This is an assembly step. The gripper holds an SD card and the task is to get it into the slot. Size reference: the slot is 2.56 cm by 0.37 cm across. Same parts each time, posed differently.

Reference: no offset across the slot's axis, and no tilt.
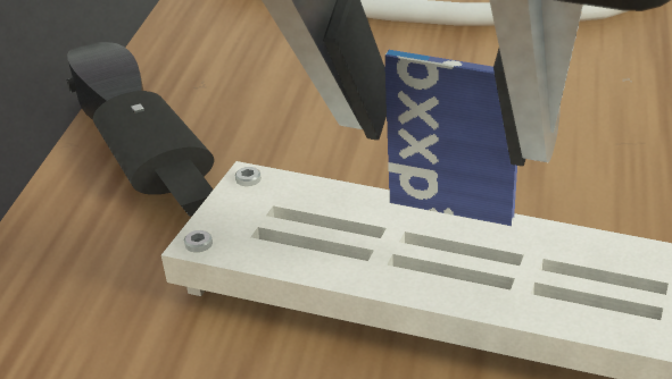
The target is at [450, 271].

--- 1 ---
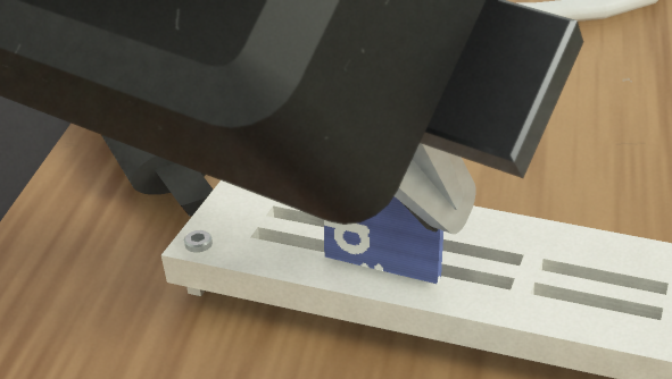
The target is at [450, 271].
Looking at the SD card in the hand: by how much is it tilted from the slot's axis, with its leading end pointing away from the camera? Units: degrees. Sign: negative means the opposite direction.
-7.2
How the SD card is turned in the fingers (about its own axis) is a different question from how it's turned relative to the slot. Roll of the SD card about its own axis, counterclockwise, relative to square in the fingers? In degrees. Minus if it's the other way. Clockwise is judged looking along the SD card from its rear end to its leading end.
8.6
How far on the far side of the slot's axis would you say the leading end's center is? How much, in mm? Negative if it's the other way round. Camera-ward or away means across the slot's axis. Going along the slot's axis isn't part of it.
0.0
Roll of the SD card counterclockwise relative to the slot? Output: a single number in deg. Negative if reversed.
-3.3
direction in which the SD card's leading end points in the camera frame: [-0.07, 0.83, 0.55]

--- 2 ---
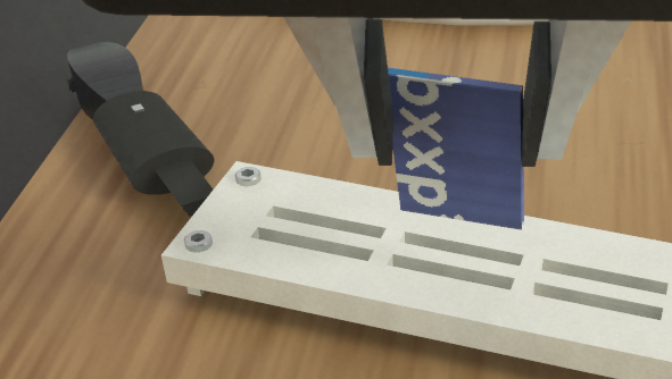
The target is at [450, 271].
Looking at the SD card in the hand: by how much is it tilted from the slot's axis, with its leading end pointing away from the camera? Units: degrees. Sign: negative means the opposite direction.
5.4
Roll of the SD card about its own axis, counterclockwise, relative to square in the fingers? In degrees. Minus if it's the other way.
-16.1
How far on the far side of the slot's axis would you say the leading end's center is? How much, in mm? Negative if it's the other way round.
0.3
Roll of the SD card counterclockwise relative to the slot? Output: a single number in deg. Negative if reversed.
-0.1
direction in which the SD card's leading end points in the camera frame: [0.04, 0.69, 0.72]

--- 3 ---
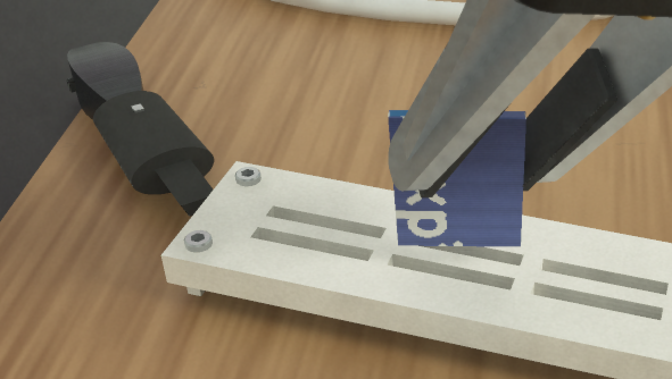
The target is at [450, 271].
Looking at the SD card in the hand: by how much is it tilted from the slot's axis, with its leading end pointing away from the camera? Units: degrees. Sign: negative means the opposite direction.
6.0
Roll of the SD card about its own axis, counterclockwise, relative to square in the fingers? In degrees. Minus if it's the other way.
-26.2
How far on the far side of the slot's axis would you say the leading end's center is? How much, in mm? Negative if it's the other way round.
1.4
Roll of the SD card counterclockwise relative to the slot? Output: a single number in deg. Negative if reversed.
14.6
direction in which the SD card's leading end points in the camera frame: [0.00, 0.69, 0.73]

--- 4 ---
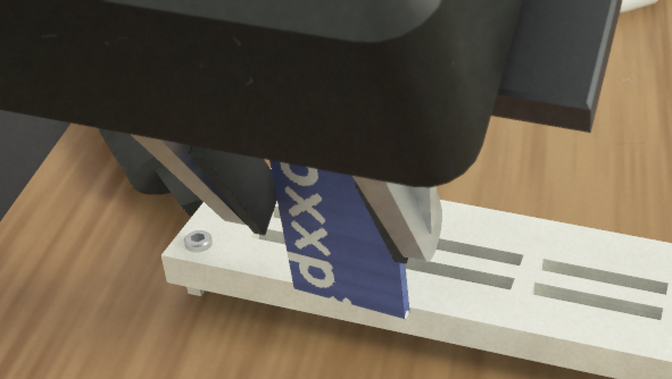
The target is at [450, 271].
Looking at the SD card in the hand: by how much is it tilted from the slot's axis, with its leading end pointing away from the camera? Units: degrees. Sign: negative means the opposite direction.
-0.6
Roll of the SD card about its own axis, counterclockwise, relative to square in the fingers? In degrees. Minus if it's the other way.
-7.7
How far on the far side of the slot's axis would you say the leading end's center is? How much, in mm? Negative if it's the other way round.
-8.8
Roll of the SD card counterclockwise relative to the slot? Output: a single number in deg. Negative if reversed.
-7.7
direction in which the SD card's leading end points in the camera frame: [0.03, 0.76, 0.65]

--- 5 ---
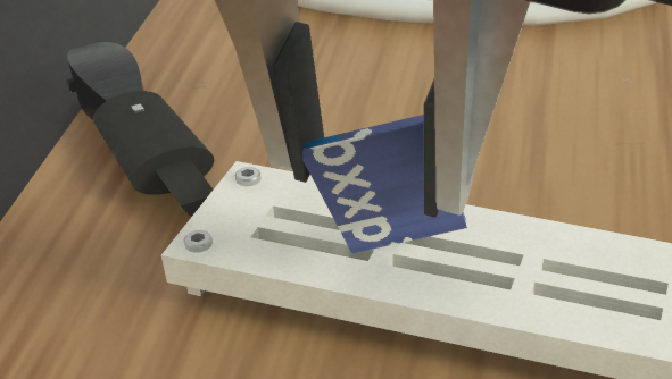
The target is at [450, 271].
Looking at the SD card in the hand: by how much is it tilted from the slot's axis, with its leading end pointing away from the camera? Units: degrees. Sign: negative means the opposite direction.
14.3
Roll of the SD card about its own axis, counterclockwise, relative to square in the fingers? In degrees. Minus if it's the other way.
23.2
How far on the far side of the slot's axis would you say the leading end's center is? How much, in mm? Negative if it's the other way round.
6.5
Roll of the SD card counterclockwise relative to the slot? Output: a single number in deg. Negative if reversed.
20.9
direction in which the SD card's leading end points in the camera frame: [0.20, 0.56, 0.81]

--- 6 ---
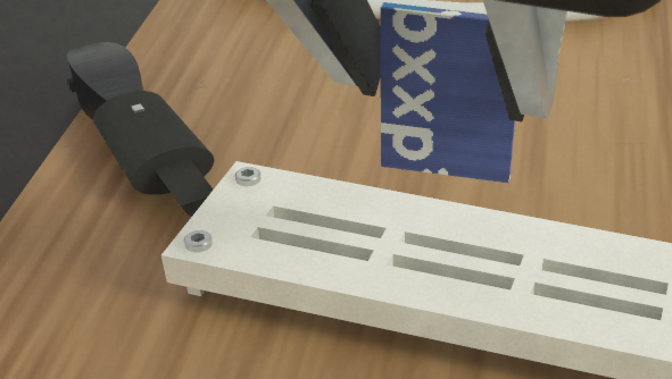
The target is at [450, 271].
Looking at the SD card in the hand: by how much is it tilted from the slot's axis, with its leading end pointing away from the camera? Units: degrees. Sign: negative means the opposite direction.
-1.6
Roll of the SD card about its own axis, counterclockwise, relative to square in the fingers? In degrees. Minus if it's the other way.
6.8
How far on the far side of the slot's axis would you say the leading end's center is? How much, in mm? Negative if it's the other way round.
1.4
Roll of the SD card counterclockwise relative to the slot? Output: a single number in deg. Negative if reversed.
6.8
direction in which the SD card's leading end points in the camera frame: [-0.06, 0.78, 0.63]

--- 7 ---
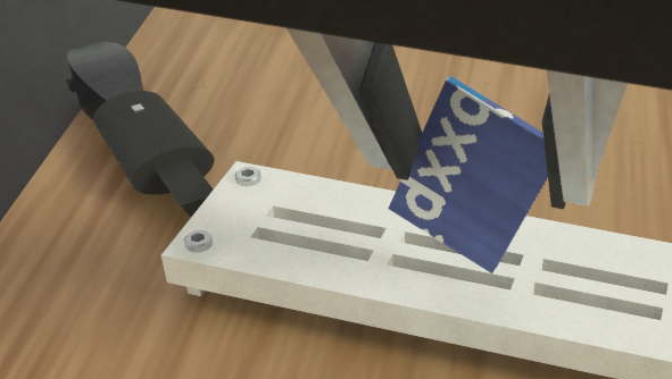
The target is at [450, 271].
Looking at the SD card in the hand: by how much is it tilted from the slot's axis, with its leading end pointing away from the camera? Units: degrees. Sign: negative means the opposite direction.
2.9
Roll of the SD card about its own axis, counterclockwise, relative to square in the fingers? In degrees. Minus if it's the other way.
-7.7
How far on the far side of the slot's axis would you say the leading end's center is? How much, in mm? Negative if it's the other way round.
0.6
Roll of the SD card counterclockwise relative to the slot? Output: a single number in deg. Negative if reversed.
-8.3
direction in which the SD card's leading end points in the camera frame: [-0.38, 0.68, 0.63]
